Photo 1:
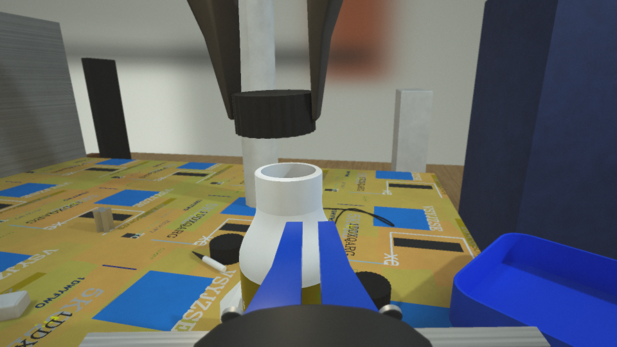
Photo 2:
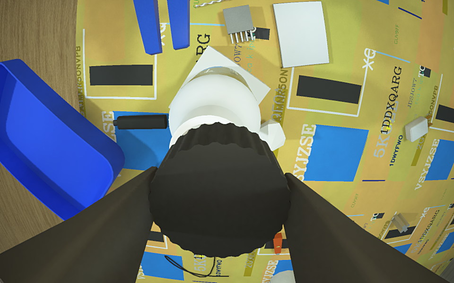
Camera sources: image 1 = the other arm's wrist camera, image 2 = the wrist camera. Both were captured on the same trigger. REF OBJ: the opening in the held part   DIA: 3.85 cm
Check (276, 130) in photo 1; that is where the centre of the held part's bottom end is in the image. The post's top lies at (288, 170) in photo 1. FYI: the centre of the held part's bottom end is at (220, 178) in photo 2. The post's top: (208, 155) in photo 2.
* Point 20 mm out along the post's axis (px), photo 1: (287, 134)
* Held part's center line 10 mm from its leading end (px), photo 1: (274, 111)
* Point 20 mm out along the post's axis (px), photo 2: (205, 178)
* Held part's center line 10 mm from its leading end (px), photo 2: (220, 192)
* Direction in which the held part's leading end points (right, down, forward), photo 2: [-0.01, -0.34, 0.94]
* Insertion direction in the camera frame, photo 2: [0.00, -0.39, 0.92]
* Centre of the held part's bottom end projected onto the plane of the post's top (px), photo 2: (221, 151)
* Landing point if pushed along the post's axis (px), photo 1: (277, 170)

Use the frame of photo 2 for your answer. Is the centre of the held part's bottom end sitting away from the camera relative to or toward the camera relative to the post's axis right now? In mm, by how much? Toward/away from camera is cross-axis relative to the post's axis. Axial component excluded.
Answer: 2 mm toward

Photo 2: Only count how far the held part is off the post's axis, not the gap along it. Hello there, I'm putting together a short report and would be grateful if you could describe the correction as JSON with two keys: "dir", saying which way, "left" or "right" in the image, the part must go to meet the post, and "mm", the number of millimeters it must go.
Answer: {"dir": "left", "mm": 6}

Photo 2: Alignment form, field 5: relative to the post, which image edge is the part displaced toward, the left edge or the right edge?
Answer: Right edge

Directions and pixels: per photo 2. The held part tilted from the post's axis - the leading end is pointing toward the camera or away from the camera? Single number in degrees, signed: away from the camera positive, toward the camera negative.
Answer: 3
